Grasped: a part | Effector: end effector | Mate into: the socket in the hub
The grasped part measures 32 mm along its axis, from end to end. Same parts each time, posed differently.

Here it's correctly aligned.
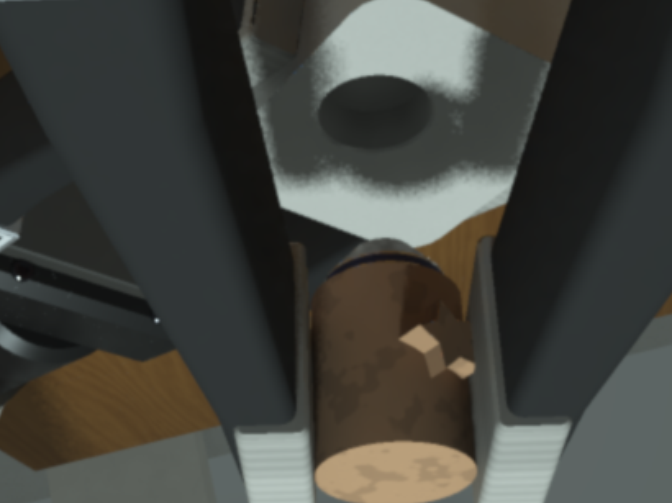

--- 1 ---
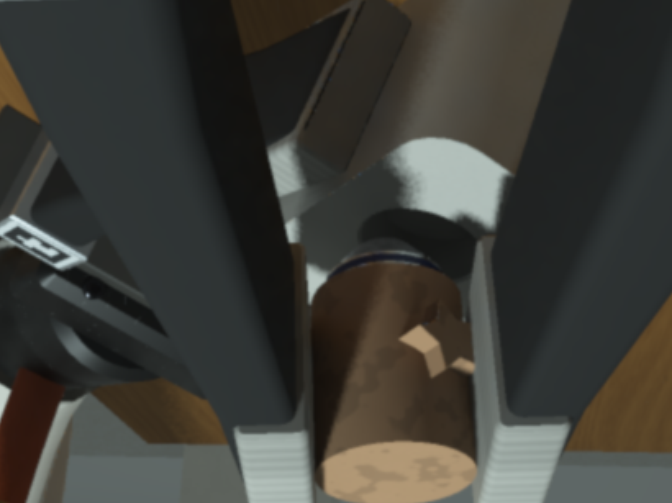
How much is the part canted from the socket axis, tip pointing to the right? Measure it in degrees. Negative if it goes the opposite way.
-16
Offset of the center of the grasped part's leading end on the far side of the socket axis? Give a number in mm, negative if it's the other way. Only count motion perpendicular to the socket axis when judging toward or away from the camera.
0.8
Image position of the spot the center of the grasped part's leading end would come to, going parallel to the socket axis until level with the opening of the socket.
(386, 242)
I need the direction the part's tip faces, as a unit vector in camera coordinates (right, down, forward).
[-0.01, -0.87, 0.49]

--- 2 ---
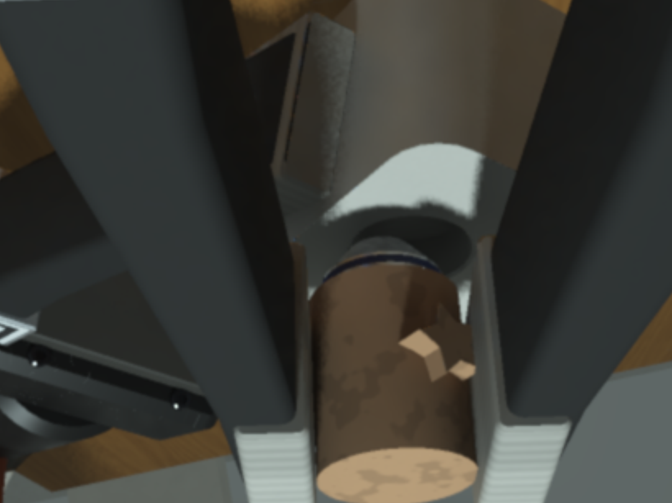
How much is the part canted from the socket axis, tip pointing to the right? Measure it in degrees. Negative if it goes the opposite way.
-3
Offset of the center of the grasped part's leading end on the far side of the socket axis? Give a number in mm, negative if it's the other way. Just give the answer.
-3.0
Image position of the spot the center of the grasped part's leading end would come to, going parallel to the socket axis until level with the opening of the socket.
(379, 241)
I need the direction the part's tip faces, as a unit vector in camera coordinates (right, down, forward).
[-0.03, -0.89, 0.45]

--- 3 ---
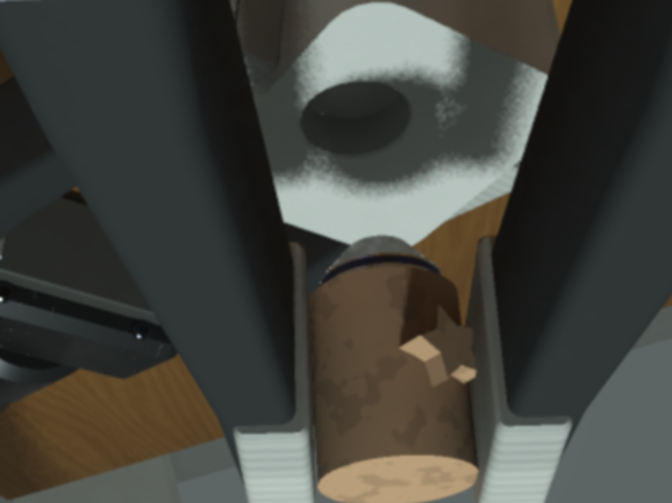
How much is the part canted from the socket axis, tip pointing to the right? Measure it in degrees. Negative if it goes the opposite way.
1
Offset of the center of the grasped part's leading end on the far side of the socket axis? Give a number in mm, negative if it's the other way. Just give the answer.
-5.1
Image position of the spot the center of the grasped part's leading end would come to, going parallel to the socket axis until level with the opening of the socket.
(359, 97)
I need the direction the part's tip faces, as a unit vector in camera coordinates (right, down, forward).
[-0.05, -0.91, 0.41]
